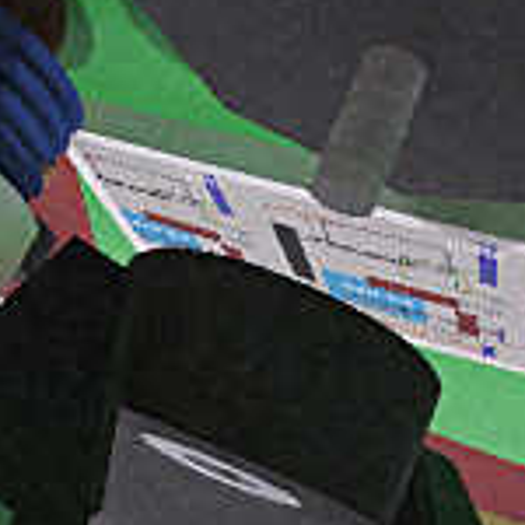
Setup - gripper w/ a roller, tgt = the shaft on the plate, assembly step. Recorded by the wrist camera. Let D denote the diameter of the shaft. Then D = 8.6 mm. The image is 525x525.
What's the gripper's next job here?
It's lined up and straight, so push it straight on.
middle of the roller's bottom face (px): (283, 331)
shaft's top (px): (340, 198)
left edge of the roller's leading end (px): (131, 263)
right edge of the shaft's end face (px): (373, 212)
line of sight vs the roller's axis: 74.3°
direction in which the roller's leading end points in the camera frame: [0.40, -0.77, 0.49]
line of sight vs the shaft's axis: 64.9°
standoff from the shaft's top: 18 mm
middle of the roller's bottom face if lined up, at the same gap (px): (283, 331)
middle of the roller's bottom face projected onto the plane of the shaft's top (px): (340, 198)
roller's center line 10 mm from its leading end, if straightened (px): (247, 410)
